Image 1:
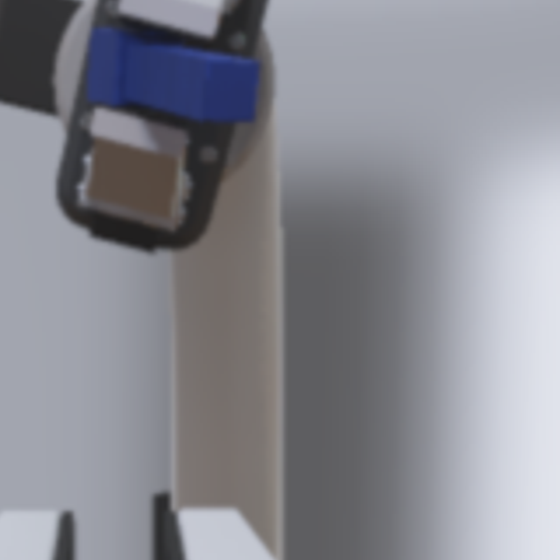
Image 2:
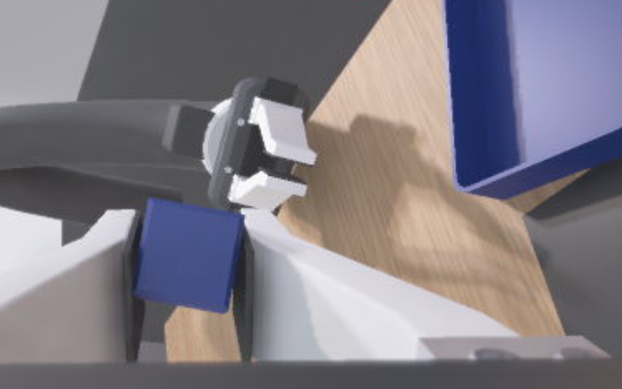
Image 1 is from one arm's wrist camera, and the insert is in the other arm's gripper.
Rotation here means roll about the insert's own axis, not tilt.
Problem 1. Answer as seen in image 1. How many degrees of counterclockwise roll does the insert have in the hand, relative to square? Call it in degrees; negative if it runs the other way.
11
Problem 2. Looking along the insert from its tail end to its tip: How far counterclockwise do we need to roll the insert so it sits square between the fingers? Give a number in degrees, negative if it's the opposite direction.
11
